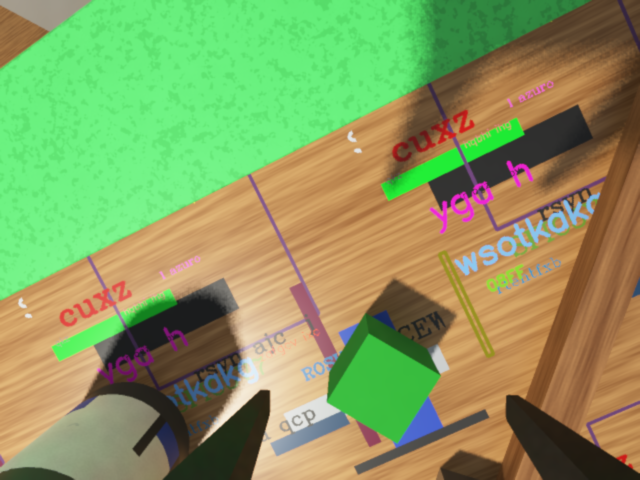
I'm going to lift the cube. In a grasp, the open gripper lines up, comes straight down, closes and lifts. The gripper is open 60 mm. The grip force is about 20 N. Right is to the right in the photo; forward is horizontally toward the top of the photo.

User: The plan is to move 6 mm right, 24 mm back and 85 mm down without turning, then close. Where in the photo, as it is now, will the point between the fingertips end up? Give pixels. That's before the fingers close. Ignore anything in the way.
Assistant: (383, 372)

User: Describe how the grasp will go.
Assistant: It's held firmly, and lifts cleanly.

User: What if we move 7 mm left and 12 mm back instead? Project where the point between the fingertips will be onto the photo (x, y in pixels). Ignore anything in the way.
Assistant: (360, 447)

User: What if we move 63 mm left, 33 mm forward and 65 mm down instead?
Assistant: (209, 244)

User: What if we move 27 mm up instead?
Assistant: (398, 461)

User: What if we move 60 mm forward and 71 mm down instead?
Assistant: (373, 175)

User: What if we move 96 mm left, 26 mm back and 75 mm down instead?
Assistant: (143, 379)
